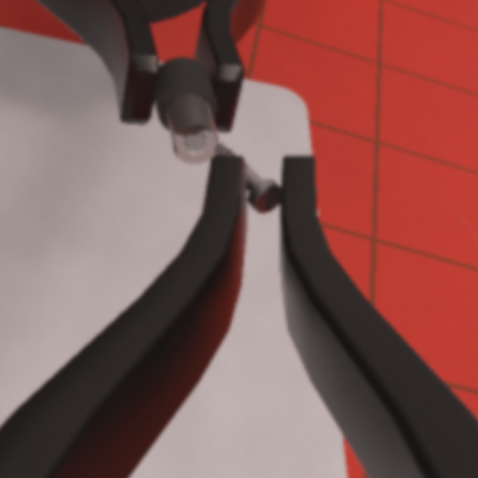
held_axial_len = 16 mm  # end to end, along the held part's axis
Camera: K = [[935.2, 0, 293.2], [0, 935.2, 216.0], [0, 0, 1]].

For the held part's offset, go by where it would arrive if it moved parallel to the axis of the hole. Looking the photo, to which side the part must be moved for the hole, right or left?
Left
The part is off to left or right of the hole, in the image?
Right
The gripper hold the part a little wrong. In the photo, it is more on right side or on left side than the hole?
Right side
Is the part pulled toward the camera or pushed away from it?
pushed
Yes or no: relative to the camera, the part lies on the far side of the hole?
Yes
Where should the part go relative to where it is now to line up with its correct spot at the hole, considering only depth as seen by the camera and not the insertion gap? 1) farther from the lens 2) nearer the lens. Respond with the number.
2
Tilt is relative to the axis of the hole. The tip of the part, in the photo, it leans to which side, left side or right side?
left
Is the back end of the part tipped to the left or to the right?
right
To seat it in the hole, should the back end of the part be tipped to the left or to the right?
left
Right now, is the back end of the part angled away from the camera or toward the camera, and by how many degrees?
Away from the camera, 9 degrees
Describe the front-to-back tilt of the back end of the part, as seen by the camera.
Leaning away from the camera
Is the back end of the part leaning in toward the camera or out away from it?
away
